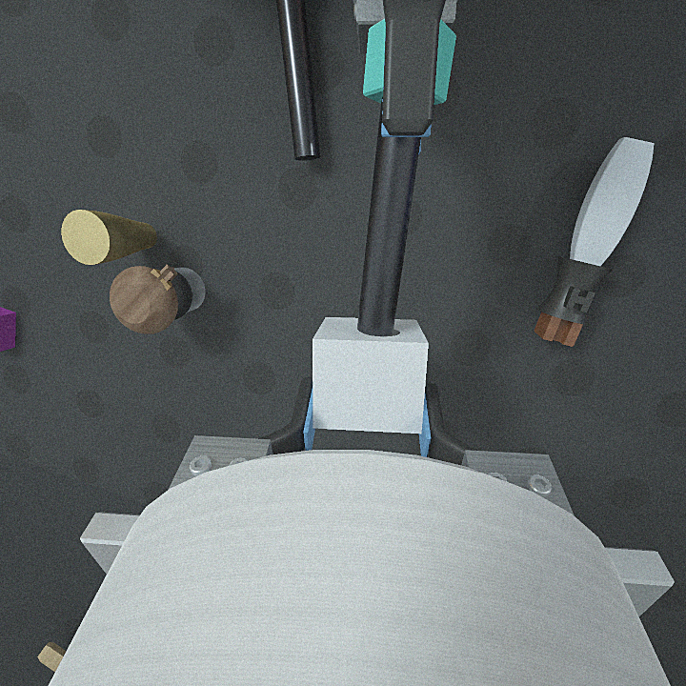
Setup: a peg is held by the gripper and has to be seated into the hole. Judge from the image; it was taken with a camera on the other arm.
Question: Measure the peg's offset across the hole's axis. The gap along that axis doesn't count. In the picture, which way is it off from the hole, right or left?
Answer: left

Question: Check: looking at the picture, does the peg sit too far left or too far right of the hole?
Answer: Too far left

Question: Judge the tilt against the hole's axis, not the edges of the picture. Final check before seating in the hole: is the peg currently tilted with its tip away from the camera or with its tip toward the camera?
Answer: It is tilted with its tip 6° away from the camera.

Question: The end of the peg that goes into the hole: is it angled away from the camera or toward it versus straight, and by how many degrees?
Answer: Away from the camera, 6°

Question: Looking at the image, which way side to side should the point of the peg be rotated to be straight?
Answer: Right
